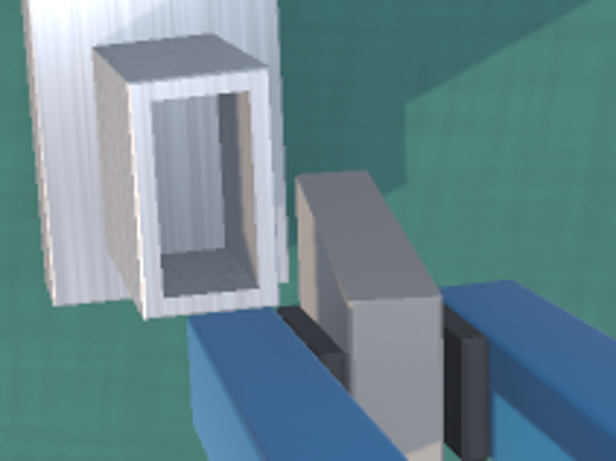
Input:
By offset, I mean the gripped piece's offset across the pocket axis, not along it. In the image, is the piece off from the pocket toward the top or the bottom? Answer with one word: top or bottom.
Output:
top
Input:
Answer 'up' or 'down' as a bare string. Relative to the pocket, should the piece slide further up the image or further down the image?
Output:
down
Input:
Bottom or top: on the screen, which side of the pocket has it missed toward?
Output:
top
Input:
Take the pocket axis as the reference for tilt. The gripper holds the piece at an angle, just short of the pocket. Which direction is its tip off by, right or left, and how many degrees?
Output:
Right, 8.6 degrees
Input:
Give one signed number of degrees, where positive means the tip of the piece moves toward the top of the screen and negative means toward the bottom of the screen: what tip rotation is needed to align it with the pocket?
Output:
-2.7
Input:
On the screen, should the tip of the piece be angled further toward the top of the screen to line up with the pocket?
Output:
No
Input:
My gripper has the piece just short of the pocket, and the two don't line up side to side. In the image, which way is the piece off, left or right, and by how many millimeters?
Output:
Right, 5.6 mm
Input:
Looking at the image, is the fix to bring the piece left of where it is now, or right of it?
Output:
The fix is to bring it left.
